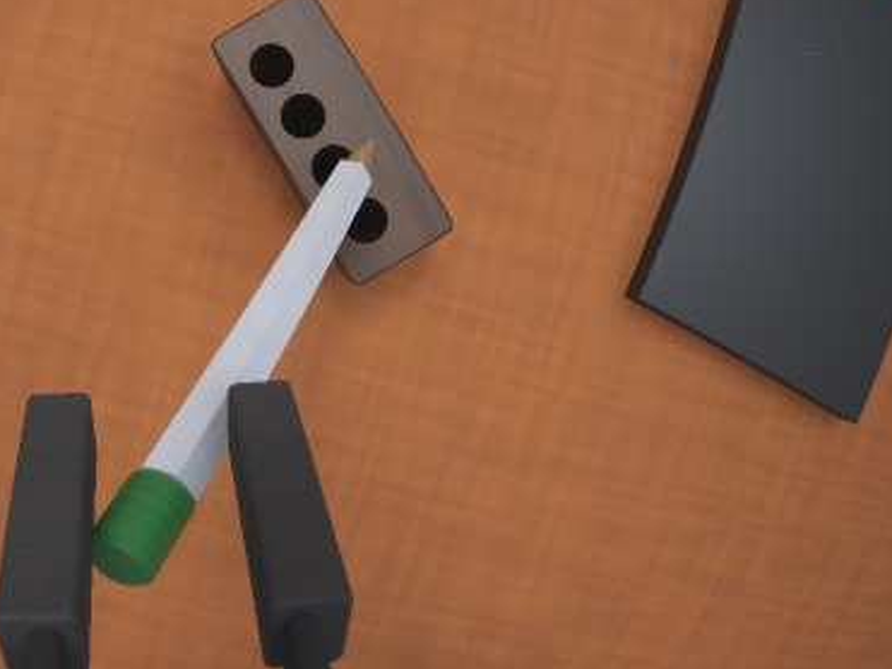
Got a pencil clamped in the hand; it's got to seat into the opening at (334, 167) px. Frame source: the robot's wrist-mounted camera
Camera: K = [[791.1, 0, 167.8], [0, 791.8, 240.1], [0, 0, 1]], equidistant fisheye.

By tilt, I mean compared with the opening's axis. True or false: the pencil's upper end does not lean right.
true
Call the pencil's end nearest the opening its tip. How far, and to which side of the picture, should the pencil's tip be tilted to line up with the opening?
17° to the left
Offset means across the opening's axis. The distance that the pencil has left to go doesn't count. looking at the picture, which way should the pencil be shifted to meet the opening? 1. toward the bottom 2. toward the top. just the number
1
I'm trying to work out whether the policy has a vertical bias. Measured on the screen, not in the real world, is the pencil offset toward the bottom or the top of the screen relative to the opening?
Top
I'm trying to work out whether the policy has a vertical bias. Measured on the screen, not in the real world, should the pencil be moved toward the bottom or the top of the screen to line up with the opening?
Bottom
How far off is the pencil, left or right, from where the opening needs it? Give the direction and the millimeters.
10.1 mm right
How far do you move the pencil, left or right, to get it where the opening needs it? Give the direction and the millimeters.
10.1 mm left
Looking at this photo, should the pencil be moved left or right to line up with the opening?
It should be moved left.
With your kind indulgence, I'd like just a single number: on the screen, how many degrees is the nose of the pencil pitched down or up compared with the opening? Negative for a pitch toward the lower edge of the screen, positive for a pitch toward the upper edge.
+29°
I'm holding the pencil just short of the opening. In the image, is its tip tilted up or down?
Up
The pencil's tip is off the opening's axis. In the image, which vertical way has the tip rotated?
Up
